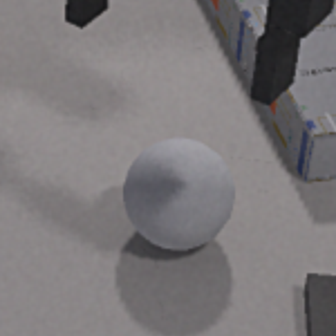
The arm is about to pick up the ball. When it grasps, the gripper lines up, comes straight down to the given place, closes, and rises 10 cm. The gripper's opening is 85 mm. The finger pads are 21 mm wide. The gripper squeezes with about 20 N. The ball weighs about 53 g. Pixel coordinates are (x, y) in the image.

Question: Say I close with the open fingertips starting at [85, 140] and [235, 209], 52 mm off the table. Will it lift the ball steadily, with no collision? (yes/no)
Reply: no
